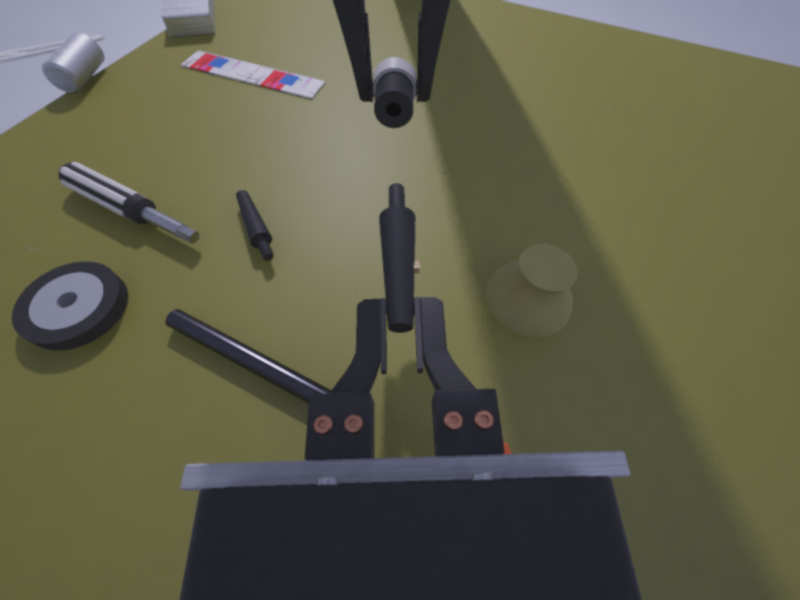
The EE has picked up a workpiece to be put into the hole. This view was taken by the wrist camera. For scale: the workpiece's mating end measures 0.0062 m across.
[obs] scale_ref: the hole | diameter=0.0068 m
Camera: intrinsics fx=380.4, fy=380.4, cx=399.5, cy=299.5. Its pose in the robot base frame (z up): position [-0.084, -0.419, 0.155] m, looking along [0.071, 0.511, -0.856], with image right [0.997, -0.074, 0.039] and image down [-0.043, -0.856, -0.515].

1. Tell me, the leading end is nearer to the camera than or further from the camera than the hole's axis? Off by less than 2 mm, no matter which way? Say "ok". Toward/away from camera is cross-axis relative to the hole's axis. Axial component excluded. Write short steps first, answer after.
Leading end at (396, 188), hole at (393, 110)
Gap along the axis ≈ 45.4 mm
Pushed straight in, it lands at (398, 117)
Its miss has a component of 6.8 px further from the camera
Scale that way ≈ 2.12 px/mm
Offset = 6.8 / 2.12 = 3.2 mm
Answer: further
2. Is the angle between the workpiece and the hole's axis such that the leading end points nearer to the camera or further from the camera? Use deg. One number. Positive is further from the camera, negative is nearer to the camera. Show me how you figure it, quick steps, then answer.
If it were straight, the workpiece would be seen about 42° from end-on
It's seen about 47° from end-on
Its back end leans 47 - 42 = 5° further from the camera, so its leading end points nearer to the camera
Answer: -5
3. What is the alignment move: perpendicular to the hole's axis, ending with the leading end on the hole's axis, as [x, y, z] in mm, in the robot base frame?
[-2.4, 0.2, 3.2]
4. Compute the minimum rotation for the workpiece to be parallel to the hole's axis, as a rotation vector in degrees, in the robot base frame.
[-5, 0, -3]
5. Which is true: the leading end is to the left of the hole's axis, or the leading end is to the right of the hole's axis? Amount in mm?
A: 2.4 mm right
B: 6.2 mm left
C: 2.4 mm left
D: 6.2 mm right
A
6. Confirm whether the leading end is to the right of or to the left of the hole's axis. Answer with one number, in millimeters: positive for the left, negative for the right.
-2.4
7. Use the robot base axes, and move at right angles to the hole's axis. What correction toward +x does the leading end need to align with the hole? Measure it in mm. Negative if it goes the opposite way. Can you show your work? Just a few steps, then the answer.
Move to the right ≈ -2.4 mm, along [1.00, -0.09, -0.01]
Move further from the camera ≈ -3.2 mm, along [-0.01, -0.01, -1.00]
x: -2.4 × 1.0 + -3.2 × -0.01 = -2.4 mm
Answer: -2.4
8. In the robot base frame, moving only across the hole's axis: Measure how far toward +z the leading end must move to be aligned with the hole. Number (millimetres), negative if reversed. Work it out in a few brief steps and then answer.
Move to the right ≈ -2.4 mm, along [1.00, -0.09, -0.01]
Move further from the camera ≈ -3.2 mm, along [-0.01, -0.01, -1.00]
z: -2.4 × -0.01 + -3.2 × -1.0 = 3.2 mm
Answer: 3.2
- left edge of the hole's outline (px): (386, 109)
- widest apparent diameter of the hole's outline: 15 px
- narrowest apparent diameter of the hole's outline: 14 px
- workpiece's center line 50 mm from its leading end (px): (400, 305)
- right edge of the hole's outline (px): (401, 110)
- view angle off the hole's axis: 32°
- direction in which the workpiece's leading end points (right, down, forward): [-0.03, -0.89, 0.45]
